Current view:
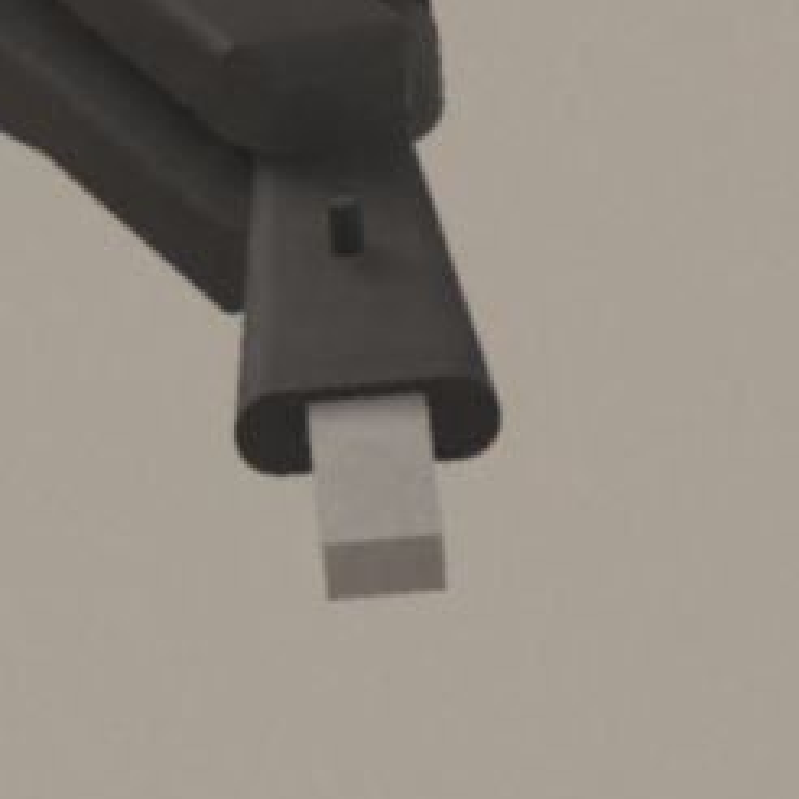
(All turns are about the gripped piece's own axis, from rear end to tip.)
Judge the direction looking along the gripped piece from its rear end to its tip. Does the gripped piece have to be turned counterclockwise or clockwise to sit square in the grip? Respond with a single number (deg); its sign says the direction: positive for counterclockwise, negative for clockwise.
5.8

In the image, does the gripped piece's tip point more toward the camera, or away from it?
toward

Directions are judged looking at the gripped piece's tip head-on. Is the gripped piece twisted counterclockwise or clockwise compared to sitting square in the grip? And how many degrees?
counterclockwise, 5.8°

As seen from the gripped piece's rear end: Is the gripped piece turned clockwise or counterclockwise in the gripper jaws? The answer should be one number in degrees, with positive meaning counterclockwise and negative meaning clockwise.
-5.8
